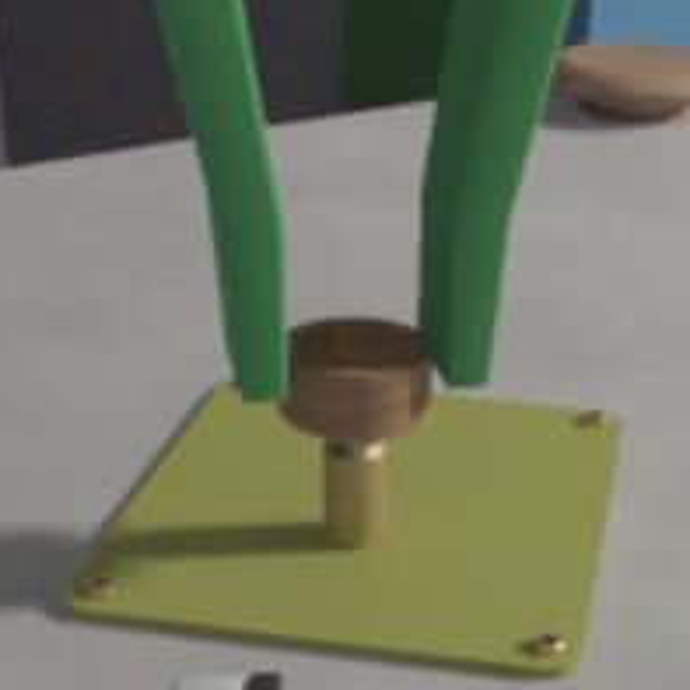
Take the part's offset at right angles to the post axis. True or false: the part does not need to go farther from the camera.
False
